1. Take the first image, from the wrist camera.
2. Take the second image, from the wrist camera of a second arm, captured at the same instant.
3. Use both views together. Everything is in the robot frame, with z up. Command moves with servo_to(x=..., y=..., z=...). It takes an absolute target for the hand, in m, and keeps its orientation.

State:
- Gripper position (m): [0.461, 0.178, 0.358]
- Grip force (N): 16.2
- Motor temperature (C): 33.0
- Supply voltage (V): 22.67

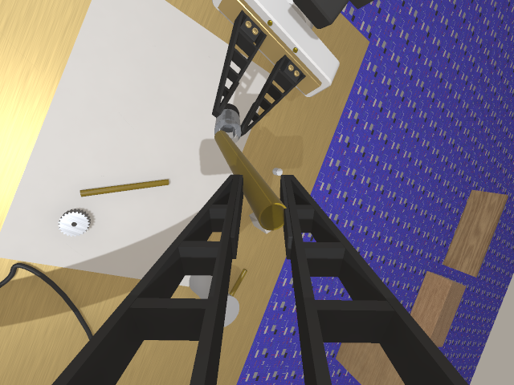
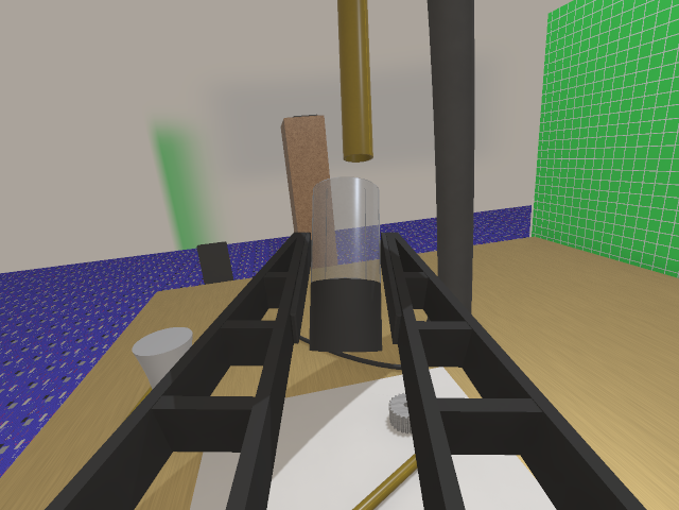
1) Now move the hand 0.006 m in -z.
servo_to(x=0.461, y=0.178, z=0.352)
